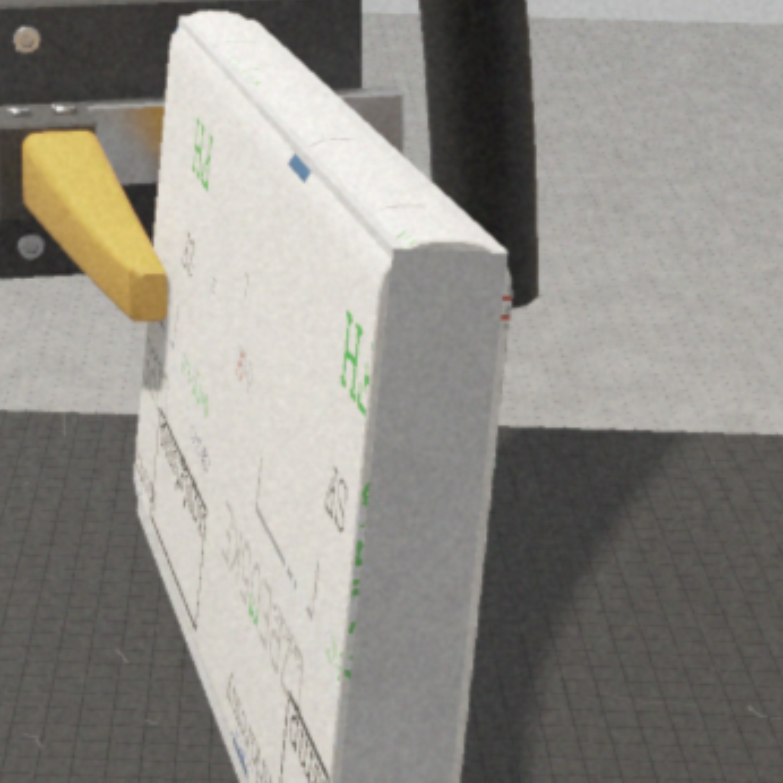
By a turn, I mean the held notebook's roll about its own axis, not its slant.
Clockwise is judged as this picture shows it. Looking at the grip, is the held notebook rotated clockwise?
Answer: Yes
